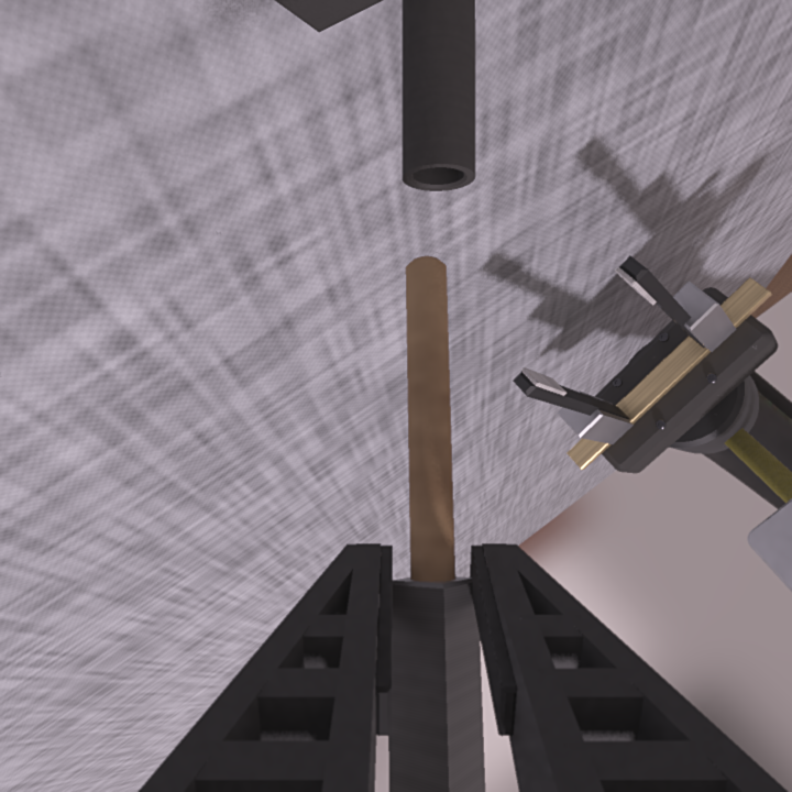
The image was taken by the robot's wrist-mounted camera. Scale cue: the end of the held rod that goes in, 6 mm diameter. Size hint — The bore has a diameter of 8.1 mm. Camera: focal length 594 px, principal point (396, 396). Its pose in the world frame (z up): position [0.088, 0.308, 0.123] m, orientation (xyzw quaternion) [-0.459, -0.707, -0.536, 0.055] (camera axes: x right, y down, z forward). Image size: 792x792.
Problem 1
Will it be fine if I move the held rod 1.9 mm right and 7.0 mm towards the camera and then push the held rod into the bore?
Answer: Not yet. That move goes the wrong way. Swing the held rod's rear end 10.3° away from the camera, pivoting on its tip. Shift the held rod 1.9 mm right and 7.0 mm away from the camera. Then guide it straight in.

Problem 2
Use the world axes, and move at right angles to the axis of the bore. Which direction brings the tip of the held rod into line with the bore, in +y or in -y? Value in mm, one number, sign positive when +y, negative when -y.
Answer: 6.9

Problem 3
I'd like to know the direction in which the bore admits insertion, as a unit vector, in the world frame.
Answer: [-0.70, 0.00, -0.71]

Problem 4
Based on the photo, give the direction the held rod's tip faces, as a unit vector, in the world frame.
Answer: [-0.61, 0.14, -0.78]

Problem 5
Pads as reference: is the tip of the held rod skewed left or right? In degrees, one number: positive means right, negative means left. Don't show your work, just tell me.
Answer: -0.7

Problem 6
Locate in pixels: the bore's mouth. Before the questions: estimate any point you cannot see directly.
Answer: (438, 178)

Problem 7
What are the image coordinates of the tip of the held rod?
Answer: (425, 261)

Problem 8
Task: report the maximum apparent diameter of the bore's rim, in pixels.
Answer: 51 px

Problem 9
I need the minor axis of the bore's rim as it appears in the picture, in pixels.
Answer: 19 px

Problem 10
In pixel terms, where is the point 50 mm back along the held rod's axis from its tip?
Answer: (434, 624)

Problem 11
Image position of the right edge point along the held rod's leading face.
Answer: (439, 261)

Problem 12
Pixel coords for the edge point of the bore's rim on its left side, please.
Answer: (412, 179)

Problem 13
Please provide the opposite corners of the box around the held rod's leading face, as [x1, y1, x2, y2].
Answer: [411, 255, 439, 267]

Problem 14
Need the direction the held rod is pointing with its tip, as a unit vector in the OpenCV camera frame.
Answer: [-0.01, -0.98, 0.19]

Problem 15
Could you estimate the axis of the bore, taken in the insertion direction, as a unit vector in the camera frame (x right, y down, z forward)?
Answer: [0.00, -1.00, 0.01]

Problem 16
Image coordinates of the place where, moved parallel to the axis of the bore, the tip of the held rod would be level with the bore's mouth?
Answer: (425, 160)

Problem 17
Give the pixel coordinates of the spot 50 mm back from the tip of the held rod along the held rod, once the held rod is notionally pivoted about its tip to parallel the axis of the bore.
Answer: (425, 606)
